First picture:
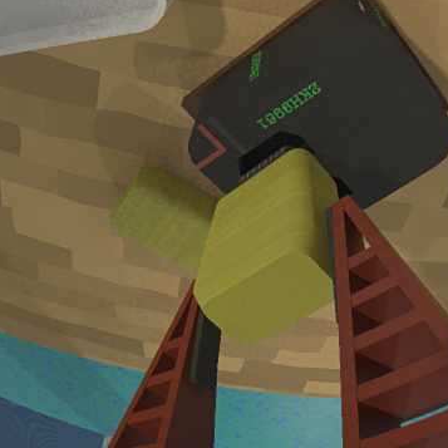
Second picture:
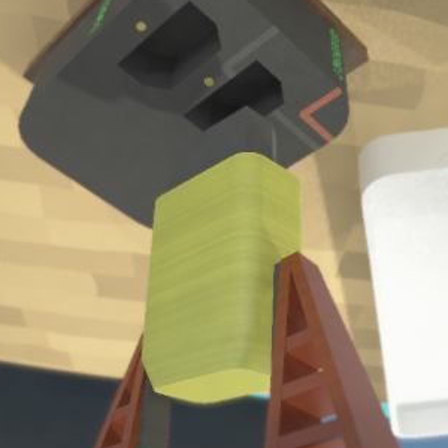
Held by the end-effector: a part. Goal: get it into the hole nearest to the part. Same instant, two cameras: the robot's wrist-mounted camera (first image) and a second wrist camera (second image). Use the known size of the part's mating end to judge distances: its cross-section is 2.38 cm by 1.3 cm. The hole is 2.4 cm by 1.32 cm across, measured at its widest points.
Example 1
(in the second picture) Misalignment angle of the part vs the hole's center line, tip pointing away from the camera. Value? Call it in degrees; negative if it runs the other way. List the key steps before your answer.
Tip at (228,141)
50 mm back along its center line: (219,362)
If it were straight, that would be at (208,339)
The difference has a component of 27.2 px further from the camera
At about 2.75 px/mm, that's 27.2 / 2.75 = 9.9 mm
Its tail end leans asin(9.9 / 50) = 11° that way, so its tip points nearer to the camera
So: -11
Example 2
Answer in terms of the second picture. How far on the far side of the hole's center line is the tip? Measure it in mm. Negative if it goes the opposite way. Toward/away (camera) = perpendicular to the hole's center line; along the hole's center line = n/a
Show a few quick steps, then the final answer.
The second picture: tip at (228,141), hole at (238,105)
The first picture: tip at (276,177), hole at (272,159)
Let g be the gap along the axis, d the offset away from the second picture's camera, and s the offset to the right in the second picture
s ≈ -1.3 mm
In the second picture it looks 8.2 mm out along the axis: 0.63 g + 0.78 d + 0.01 s = 8.2
In the first picture it looks 5.2 mm out along the axis: 0.58 g - 0.81 d - 0.11 s = 5.2
Solving: g = 11.0 mm, d = 1.6 mm
So: +1.6
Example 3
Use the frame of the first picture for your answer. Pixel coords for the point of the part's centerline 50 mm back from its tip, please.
(270,286)
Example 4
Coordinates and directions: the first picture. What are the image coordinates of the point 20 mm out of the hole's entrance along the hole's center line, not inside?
(270,201)
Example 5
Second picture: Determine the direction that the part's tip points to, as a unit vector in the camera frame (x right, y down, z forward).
[0.00, -0.88, 0.48]
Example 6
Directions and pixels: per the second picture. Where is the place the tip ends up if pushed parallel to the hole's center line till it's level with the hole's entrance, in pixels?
(231,110)
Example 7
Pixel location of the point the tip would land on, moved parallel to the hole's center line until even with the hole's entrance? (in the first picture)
(277,155)
